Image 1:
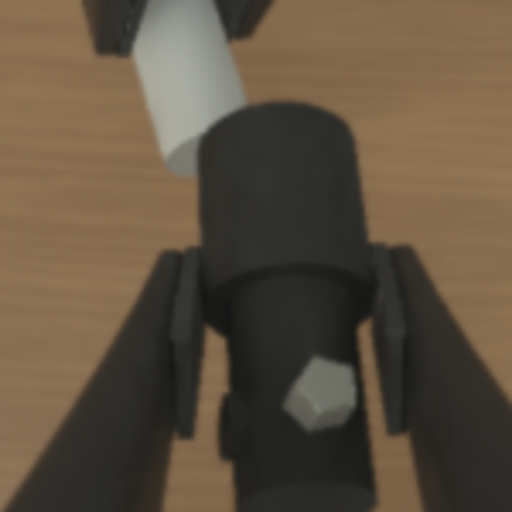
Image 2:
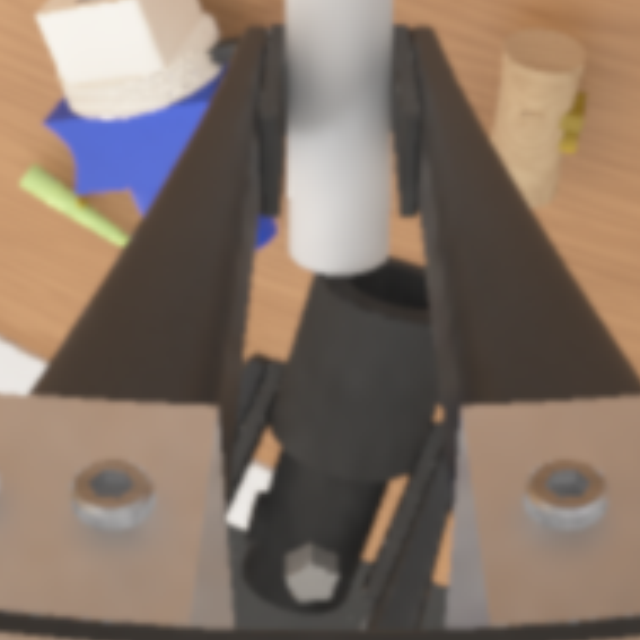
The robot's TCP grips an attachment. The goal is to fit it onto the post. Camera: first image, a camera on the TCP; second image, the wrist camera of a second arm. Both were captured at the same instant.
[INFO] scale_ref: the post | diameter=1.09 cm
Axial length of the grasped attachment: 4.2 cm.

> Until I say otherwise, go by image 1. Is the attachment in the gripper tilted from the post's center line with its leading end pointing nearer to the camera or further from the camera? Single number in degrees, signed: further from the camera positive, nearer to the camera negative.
+13

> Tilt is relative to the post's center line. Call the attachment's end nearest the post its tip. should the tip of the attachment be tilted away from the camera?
no

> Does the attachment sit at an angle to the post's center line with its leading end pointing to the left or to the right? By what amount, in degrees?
Right, 12 degrees

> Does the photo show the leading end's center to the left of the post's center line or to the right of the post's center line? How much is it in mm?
Right, 7 mm

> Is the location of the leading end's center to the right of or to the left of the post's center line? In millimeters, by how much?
Right, 7 mm

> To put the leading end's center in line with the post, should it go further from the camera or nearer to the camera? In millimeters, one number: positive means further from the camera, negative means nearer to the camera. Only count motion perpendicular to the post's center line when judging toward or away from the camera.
+1

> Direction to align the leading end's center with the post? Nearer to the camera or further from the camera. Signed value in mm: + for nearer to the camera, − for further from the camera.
-1
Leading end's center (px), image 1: [276, 149]
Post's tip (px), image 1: [212, 152]
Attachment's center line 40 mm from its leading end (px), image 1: [305, 490]
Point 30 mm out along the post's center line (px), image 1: [293, 402]
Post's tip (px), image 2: [339, 249]
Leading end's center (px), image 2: [395, 285]
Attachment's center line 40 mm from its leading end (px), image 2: [299, 568]
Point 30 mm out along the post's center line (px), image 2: [339, 458]
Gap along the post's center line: 3 mm
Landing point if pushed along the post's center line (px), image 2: [395, 264]
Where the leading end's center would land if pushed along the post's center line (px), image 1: [269, 129]

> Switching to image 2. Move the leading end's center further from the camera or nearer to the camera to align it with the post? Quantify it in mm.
Further, 3 mm

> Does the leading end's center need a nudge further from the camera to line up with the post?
Yes
